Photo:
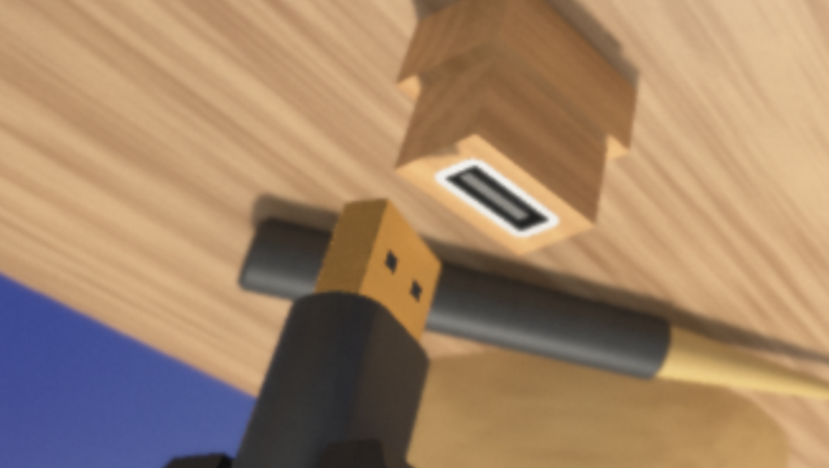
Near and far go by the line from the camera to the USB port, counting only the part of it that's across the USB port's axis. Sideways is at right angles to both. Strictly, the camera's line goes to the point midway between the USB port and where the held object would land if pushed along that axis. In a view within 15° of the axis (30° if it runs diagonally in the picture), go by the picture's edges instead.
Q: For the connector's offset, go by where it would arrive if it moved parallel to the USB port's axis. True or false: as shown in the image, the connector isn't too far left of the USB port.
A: False
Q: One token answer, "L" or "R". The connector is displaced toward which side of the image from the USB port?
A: L
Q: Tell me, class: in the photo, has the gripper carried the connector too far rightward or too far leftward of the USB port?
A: It has carried it too far leftward.
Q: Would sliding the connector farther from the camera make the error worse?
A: No
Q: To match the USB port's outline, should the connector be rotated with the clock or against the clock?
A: against
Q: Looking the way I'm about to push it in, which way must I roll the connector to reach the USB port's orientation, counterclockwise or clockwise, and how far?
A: Counterclockwise, 22°.
